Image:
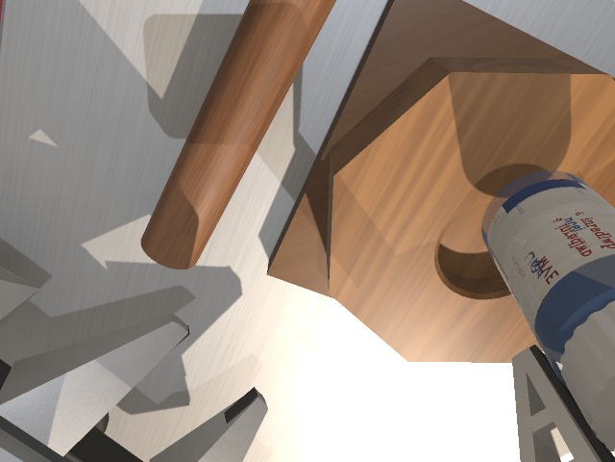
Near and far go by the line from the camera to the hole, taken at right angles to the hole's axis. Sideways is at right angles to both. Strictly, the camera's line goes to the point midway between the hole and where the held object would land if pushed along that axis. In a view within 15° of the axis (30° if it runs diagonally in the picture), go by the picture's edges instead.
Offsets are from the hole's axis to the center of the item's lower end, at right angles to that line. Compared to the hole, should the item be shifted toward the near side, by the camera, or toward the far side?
Toward the far side, 11.0 mm.
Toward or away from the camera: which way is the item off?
Toward the camera
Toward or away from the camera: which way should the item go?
Away from the camera
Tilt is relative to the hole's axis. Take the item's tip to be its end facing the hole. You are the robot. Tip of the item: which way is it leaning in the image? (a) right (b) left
a
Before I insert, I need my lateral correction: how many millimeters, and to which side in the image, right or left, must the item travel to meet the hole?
15.2 mm, left
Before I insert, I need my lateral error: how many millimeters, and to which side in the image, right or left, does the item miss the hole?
15.2 mm, right
